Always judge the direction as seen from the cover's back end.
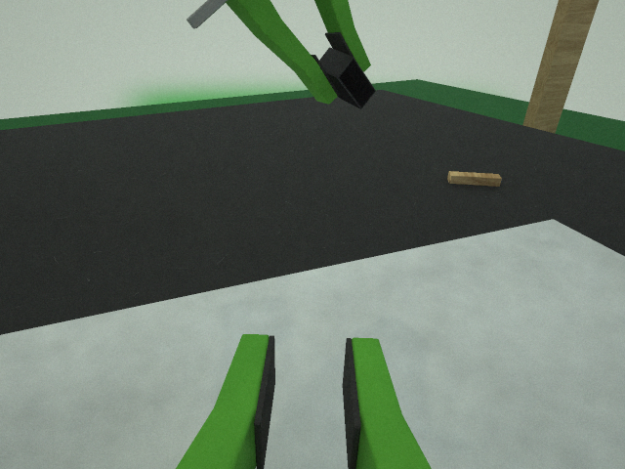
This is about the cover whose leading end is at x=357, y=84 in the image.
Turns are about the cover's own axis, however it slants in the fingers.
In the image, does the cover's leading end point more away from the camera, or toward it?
Toward
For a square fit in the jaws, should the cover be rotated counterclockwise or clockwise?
Counterclockwise
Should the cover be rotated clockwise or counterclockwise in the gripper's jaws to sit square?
Counterclockwise
